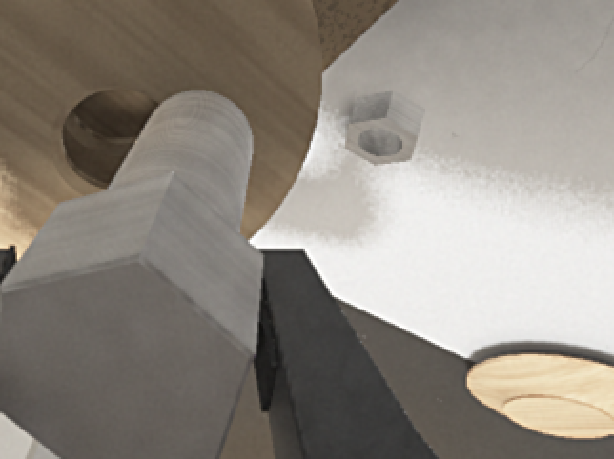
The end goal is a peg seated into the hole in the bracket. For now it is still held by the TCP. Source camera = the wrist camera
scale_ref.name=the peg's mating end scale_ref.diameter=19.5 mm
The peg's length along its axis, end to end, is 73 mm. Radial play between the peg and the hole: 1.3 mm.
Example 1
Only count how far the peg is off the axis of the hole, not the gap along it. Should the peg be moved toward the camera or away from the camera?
away from the camera

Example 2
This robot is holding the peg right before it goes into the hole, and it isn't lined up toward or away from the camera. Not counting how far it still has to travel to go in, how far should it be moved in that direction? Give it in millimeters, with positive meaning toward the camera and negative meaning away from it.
-4.2 mm

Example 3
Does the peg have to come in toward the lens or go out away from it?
out

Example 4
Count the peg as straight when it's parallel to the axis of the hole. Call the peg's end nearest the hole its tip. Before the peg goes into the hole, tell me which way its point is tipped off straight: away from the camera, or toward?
Away

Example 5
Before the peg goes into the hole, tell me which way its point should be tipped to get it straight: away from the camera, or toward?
Toward

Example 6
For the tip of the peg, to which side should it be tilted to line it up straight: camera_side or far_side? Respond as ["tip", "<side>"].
["tip", "camera_side"]

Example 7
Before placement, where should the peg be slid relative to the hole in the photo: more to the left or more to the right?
It should be slid more to the left.

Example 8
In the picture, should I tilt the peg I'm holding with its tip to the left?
Yes

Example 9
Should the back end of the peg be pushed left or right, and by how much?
Right, 10°
